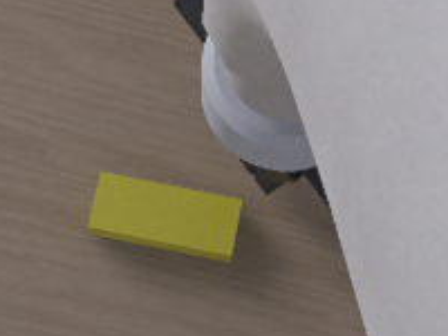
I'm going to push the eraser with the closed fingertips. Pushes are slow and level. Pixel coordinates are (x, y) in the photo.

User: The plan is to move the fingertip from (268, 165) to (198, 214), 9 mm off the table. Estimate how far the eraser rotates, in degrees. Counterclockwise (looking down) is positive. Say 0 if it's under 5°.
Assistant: -21
